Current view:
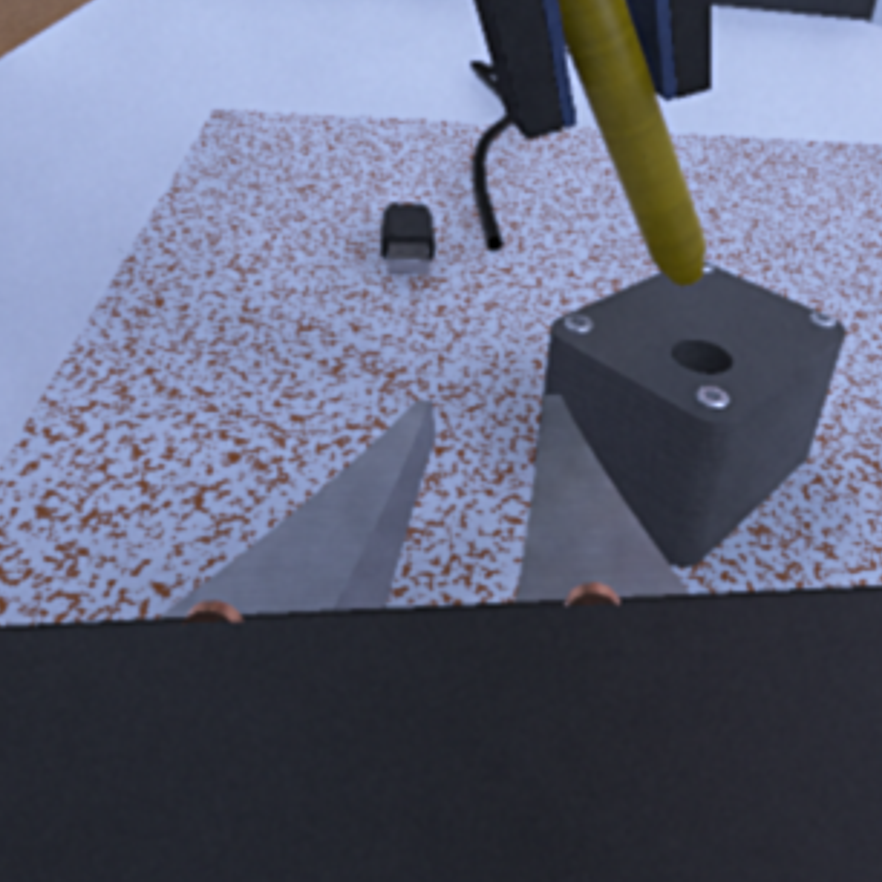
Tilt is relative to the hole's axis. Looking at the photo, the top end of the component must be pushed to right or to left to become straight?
right

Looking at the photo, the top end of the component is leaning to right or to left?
left

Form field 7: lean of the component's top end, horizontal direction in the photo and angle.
Left, 24°

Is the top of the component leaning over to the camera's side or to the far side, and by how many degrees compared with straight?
To the camera's side, 18 degrees.

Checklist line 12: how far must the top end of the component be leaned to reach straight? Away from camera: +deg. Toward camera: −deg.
18°

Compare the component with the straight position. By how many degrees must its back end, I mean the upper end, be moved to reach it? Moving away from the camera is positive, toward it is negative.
+18°

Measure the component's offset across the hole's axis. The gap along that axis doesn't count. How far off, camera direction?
10.0 mm too far from the camera.

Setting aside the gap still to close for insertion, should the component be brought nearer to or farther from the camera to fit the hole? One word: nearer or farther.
nearer

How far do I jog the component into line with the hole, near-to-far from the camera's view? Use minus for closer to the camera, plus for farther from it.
-10.0 mm

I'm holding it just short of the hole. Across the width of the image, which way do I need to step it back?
To the right.

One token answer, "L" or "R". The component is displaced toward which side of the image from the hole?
L
